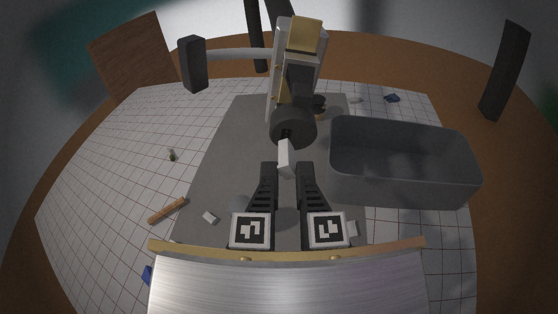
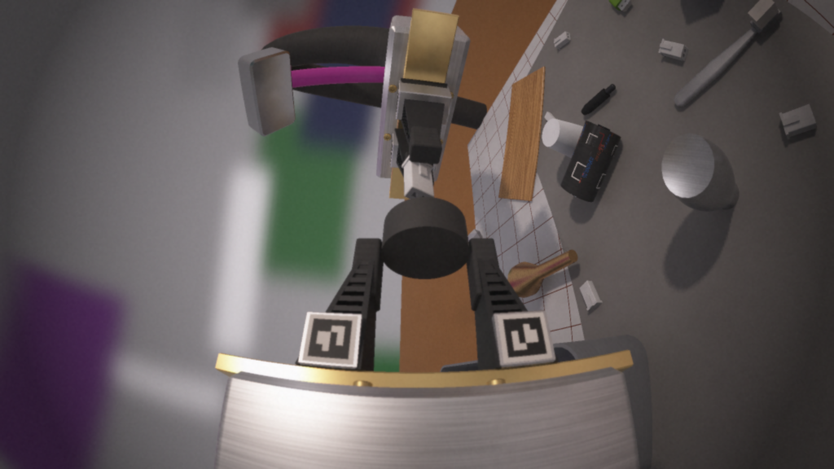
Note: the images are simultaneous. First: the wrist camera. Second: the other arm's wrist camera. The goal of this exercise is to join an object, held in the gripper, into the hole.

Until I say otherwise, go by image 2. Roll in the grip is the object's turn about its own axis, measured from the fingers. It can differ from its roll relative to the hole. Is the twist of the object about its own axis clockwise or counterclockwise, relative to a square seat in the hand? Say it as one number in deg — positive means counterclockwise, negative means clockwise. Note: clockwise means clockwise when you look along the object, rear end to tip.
24
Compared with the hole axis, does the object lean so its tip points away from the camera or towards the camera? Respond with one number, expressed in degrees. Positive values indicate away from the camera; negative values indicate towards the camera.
0
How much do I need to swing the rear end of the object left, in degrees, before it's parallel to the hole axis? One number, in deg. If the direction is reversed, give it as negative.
-2
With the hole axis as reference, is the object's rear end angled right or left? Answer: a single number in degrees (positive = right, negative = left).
-2
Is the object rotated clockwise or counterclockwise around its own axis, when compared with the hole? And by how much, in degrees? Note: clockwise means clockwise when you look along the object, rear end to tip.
Counterclockwise, 32 deg
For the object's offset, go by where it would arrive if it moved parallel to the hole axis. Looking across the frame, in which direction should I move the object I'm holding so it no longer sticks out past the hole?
To the right.
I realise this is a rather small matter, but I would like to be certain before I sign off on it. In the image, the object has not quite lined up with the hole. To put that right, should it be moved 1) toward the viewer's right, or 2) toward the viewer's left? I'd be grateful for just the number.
1
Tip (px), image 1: (286, 144)
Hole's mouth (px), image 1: (286, 135)
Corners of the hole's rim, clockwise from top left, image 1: (282, 128), (293, 129), (290, 141), (279, 140)
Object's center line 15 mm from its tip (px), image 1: (286, 163)
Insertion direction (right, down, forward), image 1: [0.01, -0.78, 0.62]
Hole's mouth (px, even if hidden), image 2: (425, 216)
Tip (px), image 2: (419, 196)
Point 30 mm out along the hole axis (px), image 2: (424, 170)
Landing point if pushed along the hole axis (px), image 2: (419, 215)
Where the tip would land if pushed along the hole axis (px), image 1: (286, 132)
